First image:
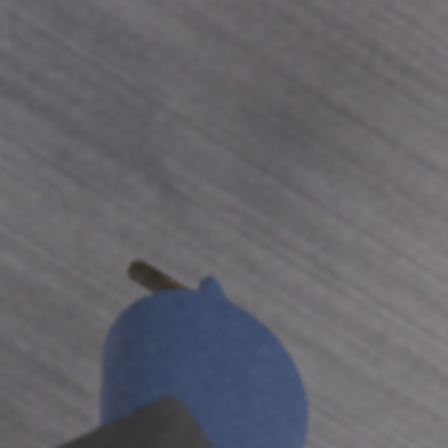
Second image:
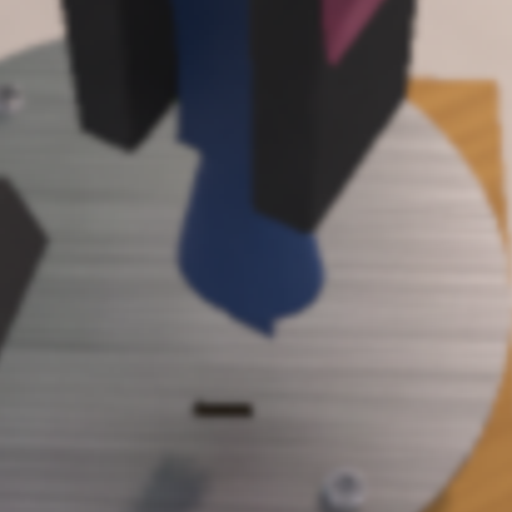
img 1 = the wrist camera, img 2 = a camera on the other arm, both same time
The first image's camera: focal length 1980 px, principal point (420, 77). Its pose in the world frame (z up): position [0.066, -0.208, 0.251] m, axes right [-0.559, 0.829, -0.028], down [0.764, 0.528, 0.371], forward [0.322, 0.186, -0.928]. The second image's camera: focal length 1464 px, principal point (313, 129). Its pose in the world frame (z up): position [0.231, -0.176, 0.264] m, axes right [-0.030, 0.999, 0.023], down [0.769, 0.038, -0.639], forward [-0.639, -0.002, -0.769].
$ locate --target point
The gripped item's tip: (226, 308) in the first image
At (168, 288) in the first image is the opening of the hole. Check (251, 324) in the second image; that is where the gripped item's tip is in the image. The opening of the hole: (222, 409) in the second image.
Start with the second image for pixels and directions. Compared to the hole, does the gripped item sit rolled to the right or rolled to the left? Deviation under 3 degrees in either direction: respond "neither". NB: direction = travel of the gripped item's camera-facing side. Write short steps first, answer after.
Across its tip, its midline runs from (228, 312) to (274, 337)
Matched to the hole, that would run from (223, 323) to (278, 325)
So it's rolled about 29° to the left
Final answer: Left
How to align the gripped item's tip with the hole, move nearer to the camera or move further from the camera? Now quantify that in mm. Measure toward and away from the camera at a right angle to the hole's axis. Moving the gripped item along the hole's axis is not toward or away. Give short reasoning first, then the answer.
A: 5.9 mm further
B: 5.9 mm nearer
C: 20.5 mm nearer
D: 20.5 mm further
The second image: tip at (251, 324), hole at (222, 409)
The first image: tip at (226, 308), hole at (168, 288)
Let g be the gap along the axis, d the offset away from the second image's camera, and s the offset to the right in the second image
s ≈ 3.7 mm
In the second image it looks 9.7 mm out along the axis: 0.48 g + 0.88 d - 0.02 s = 9.7
In the first image it looks 0.2 mm out along the axis: 0.49 g - 0.86 d + 0.16 s = 0.2
Solving: g = 9.6 mm, d = 5.9 mm
Final answer: B
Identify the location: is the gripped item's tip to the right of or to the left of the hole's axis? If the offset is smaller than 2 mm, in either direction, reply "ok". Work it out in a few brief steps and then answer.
Tip at (251, 324), hole at (222, 409)
Gap along the axis ≈ 9.5 mm
Pushed straight in, it lands at (252, 366)
Its miss has a component of 30.7 px to the right
Scale that way ≈ 8.2 px/mm
Offset = 30.7 / 8.2 = 3.7 mm
Final answer: Right
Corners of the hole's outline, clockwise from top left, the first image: (136, 256), (212, 302), (199, 320), (123, 275)
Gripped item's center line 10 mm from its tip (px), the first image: (210, 374)
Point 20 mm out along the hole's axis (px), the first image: (128, 416)
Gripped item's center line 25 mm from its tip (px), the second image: (248, 197)
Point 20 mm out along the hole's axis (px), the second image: (218, 320)
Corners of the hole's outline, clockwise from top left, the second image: (192, 400), (254, 403), (253, 418), (191, 416)
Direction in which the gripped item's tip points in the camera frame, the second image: [-0.02, 0.64, 0.77]
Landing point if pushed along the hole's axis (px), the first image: (240, 253)
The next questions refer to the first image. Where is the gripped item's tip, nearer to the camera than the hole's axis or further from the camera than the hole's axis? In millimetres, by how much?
Nearer, 4.9 mm
